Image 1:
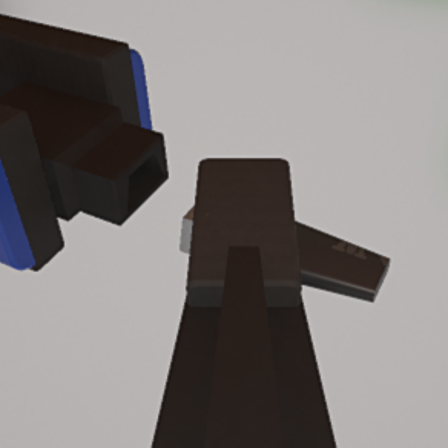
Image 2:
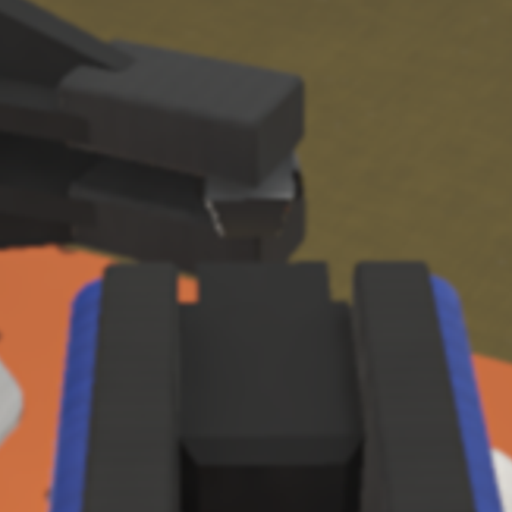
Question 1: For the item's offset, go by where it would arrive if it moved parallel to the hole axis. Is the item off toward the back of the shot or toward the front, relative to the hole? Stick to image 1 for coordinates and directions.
Toward the back

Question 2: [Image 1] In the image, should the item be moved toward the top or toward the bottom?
Top

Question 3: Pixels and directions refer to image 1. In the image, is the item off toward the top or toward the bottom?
Bottom
